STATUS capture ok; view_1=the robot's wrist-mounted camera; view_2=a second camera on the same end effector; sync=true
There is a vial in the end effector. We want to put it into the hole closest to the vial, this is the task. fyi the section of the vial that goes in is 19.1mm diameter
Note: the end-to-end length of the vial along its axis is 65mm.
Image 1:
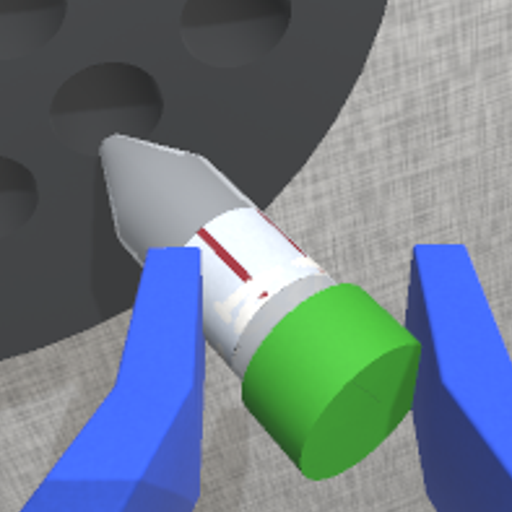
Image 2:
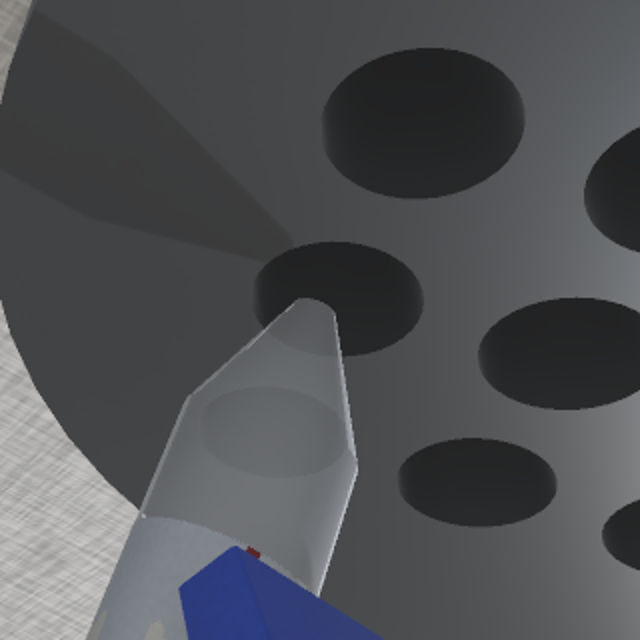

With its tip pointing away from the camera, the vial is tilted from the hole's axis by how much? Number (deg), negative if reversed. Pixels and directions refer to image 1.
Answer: -6
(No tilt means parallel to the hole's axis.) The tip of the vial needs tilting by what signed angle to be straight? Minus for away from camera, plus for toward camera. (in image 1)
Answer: -6°
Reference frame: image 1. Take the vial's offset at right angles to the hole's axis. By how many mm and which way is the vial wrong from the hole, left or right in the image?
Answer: 1 mm left
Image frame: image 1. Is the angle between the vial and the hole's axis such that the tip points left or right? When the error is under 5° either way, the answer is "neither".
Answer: left
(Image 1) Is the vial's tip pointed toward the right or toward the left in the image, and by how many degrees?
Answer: Toward the left, 19°
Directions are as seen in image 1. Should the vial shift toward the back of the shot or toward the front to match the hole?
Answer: Toward the front
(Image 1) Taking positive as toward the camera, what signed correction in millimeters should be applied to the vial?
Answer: +4 mm
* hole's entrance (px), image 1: (107, 110)
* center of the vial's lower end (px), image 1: (112, 146)
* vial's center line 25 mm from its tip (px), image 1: (194, 231)
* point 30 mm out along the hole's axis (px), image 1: (143, 224)
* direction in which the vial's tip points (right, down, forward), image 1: [-0.61, -0.50, 0.62]
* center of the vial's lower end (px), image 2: (314, 310)
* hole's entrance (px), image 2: (335, 301)
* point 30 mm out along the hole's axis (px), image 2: (342, 520)
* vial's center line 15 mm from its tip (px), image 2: (274, 421)
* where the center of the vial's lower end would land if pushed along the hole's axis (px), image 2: (314, 281)
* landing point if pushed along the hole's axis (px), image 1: (107, 130)
